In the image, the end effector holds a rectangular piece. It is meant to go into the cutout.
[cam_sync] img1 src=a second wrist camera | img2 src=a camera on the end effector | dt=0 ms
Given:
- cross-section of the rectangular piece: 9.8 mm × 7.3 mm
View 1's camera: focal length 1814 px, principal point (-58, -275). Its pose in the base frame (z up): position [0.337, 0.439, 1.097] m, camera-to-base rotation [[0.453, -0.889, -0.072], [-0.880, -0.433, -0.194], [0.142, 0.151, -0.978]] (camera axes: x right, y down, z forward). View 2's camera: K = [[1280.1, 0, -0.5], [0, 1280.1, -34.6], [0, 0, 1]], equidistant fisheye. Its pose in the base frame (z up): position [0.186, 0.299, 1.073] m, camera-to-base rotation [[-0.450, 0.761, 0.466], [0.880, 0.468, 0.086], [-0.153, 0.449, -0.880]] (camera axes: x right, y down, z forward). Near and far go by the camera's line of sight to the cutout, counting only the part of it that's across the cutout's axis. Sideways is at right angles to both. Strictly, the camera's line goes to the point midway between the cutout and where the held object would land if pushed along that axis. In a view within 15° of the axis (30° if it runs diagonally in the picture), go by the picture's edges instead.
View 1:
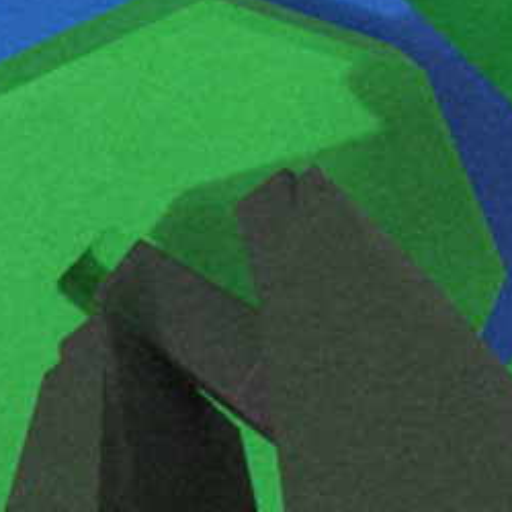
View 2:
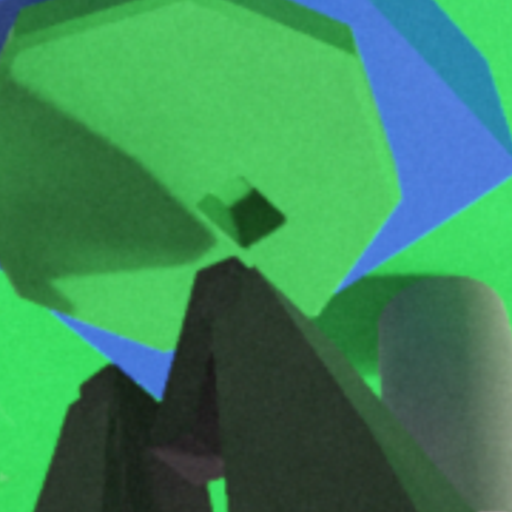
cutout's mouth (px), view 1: (121, 288)
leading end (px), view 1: (148, 297)
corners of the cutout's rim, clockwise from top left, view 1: (112, 224), (187, 290), (130, 351), (54, 286)
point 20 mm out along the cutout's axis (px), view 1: (173, 387)
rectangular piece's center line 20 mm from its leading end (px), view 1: (242, 361)
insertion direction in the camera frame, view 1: [-0.14, -0.15, 0.98]
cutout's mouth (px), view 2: (240, 213)
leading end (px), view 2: (236, 281)
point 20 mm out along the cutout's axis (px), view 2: (240, 306)
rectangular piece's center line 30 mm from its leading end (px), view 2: (192, 461)
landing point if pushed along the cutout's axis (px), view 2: (237, 235)
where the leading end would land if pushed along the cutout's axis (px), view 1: (123, 250)

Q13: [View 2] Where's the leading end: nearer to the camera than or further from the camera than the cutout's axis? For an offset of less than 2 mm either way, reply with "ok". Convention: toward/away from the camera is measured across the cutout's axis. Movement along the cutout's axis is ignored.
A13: further

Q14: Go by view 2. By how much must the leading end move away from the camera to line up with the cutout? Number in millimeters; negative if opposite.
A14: -4.0

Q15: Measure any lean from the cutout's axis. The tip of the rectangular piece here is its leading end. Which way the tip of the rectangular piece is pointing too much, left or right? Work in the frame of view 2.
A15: It points too much to the right.

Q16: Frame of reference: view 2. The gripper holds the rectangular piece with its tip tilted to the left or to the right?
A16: The tip is tilted to the right.

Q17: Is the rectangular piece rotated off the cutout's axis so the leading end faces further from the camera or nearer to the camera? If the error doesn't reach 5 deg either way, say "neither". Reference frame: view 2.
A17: nearer

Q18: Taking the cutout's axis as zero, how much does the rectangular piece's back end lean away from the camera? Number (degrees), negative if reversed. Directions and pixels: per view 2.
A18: 9

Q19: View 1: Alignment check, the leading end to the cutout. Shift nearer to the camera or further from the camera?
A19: further

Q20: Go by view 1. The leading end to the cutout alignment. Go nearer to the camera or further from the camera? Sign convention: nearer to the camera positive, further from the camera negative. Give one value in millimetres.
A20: -3.6

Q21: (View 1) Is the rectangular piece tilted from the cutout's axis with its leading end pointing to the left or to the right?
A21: left

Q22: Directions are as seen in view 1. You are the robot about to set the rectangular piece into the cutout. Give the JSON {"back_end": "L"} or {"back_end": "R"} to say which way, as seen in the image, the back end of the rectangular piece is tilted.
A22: {"back_end": "R"}
